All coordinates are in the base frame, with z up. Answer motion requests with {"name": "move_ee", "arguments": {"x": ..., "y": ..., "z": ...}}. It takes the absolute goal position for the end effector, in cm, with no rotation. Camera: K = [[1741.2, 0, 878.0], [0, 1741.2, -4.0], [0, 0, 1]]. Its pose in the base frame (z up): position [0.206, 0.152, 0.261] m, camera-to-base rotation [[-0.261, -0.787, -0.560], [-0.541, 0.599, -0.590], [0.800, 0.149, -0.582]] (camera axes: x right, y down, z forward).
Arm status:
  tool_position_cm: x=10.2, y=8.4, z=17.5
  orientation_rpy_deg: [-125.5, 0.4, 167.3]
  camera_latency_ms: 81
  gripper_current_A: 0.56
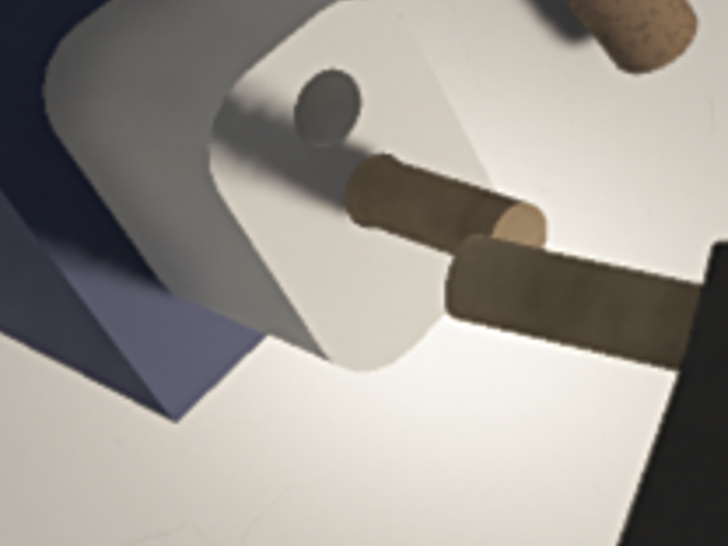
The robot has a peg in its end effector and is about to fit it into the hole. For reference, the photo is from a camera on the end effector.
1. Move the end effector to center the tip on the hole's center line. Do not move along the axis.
{"name": "move_ee", "arguments": {"x": 10.0, "y": 7.0, "z": 17.5}}
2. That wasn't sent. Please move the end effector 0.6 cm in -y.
{"name": "move_ee", "arguments": {"x": 10.2, "y": 7.8, "z": 17.5}}
